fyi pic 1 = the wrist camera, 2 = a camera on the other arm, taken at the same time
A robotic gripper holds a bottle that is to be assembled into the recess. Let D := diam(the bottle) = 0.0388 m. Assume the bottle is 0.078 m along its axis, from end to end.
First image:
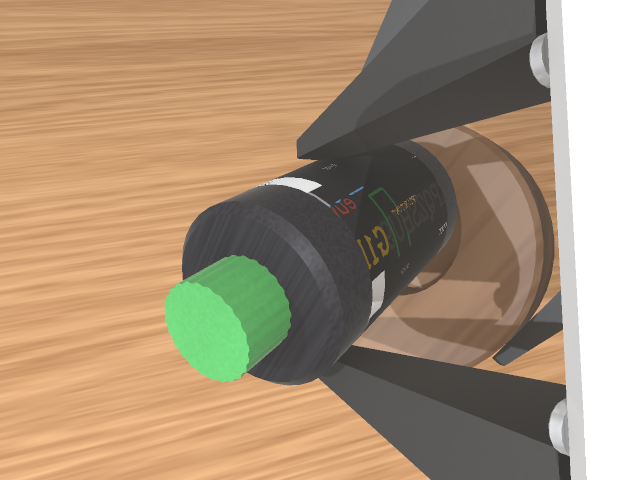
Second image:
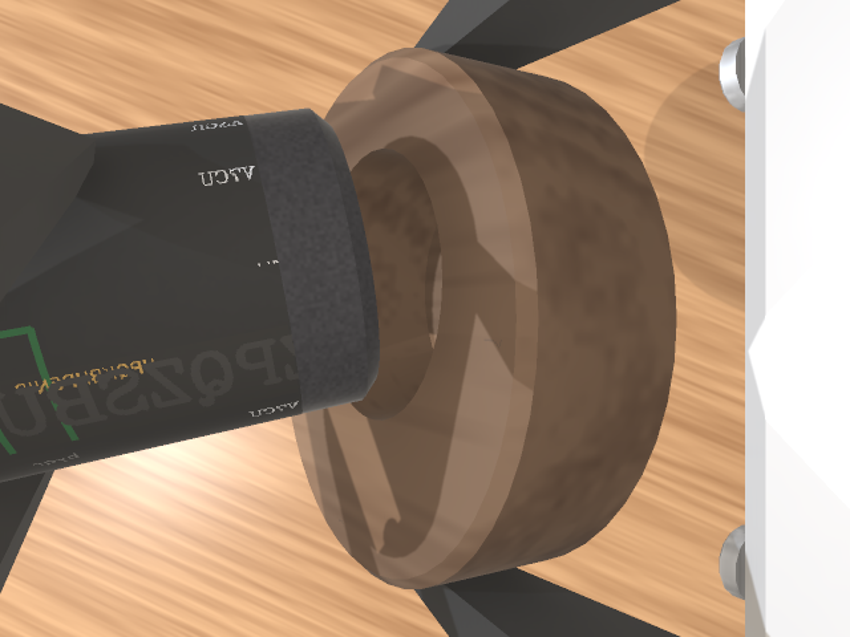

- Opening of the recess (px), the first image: [395, 229]
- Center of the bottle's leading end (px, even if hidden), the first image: [393, 201]
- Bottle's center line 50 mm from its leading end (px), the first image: [297, 268]
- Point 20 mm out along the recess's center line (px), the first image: [366, 229]
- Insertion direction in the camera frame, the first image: [0.53, -0.02, 0.85]
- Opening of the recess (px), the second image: [371, 285]
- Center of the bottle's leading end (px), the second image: [346, 255]
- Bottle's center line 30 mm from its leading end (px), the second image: [109, 296]
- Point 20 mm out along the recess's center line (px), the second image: [238, 281]
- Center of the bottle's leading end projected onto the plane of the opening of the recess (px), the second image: [396, 258]
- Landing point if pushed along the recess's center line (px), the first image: [403, 202]
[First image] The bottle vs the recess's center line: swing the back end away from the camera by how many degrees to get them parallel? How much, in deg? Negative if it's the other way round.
-1
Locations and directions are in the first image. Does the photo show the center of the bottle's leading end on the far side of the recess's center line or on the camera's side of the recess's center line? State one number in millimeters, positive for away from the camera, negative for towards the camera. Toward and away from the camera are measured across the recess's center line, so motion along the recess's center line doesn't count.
-2.0
